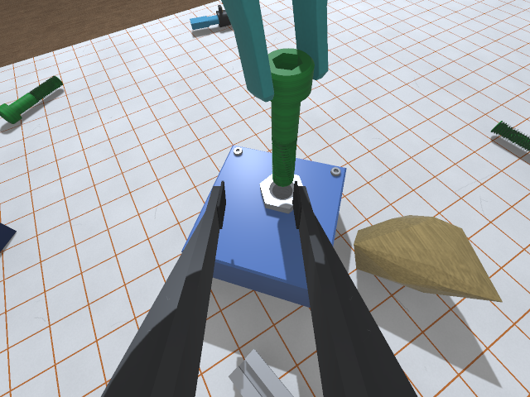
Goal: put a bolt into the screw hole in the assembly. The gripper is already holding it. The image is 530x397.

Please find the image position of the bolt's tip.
(283, 178)
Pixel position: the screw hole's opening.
(282, 188)
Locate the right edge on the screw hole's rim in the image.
(292, 189)
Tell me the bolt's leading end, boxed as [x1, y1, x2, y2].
[272, 170, 293, 187]
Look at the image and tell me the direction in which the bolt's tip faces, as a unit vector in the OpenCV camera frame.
[0.05, 0.53, 0.84]
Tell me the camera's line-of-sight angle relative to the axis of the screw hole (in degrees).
34
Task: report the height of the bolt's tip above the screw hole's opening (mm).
12
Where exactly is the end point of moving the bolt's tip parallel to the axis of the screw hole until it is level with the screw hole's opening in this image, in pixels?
(282, 192)
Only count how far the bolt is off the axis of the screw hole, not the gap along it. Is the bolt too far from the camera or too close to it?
Too close to the camera, by 2 mm.
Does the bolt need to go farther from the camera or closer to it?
Farther from the camera, by 2 mm.
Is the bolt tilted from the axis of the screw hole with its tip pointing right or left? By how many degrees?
0°
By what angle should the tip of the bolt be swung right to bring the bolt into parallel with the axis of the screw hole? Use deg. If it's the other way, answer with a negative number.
0
